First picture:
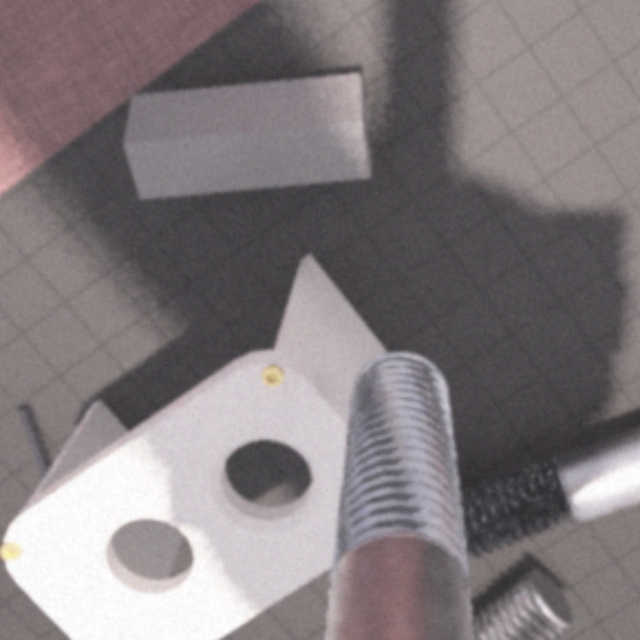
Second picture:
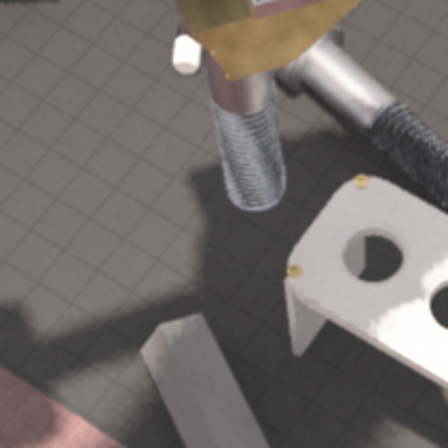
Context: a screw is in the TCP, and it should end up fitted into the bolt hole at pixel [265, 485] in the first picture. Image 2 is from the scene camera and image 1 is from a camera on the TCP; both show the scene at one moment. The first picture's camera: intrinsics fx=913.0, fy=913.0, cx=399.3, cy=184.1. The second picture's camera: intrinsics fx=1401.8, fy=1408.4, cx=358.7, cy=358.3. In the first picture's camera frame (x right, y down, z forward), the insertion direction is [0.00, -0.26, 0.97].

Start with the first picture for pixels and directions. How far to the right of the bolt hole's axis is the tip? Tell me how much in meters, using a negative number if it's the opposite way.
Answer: 0.0255
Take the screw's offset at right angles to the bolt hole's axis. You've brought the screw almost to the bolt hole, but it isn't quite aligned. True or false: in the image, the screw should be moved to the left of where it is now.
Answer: True
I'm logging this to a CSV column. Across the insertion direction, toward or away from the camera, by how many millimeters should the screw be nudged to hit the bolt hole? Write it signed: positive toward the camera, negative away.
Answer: -34.4
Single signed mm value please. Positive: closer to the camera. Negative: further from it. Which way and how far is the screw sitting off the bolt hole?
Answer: 34.4
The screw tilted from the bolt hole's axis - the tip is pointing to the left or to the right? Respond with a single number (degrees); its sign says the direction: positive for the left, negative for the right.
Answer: 0
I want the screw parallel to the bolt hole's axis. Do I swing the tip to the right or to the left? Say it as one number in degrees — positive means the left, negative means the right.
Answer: 0
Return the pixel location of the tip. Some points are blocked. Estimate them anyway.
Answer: (399, 394)
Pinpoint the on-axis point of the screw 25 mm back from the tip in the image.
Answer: (399, 463)
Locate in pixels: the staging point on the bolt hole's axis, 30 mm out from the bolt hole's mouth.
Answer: (243, 575)
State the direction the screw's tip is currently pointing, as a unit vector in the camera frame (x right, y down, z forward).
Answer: [0.00, -0.26, 0.97]
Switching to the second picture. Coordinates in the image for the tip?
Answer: (256, 186)
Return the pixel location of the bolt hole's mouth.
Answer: (373, 252)
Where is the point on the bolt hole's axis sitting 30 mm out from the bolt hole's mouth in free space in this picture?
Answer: (373, 208)
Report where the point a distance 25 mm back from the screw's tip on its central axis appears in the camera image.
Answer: (250, 146)
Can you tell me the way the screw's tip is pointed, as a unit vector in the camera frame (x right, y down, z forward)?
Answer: [0.01, 0.40, 0.92]
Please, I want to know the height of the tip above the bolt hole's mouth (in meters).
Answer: 0.0143
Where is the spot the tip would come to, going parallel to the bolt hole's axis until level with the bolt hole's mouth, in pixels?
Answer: (259, 208)
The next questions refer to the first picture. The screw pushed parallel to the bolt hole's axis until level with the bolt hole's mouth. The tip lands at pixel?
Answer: (399, 362)
